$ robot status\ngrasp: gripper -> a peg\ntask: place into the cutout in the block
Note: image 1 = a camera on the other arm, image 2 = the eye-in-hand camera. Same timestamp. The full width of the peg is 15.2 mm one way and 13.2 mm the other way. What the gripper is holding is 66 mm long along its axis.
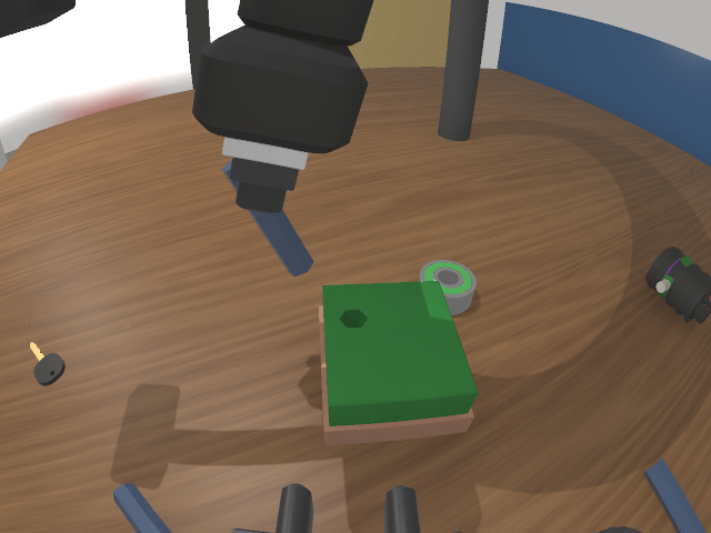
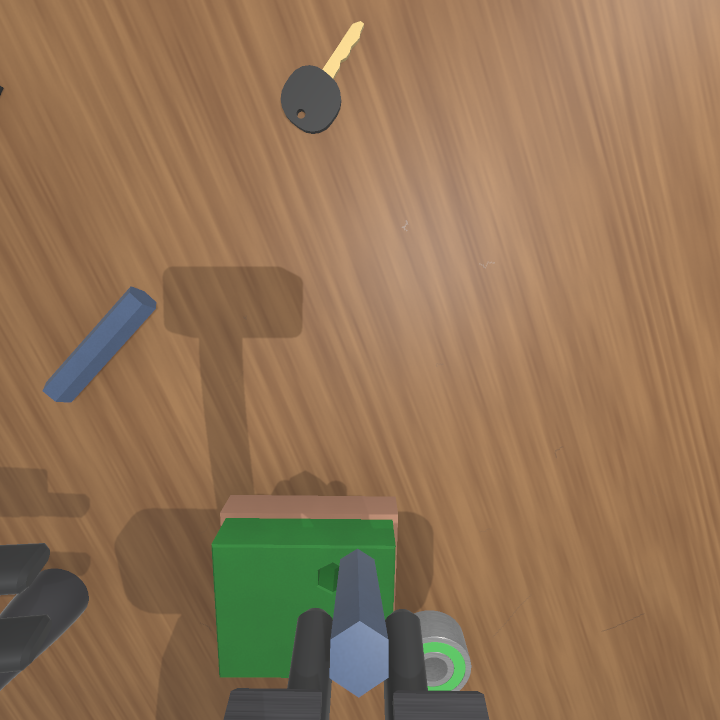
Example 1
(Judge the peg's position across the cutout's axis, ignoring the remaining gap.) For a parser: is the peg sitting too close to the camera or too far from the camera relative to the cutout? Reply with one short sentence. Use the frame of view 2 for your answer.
It is too close to the camera.

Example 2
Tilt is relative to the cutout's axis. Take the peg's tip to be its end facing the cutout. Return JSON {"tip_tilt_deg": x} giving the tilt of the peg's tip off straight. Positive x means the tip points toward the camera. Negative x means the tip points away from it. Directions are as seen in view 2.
{"tip_tilt_deg": -24}

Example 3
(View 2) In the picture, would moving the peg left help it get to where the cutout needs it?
Yes
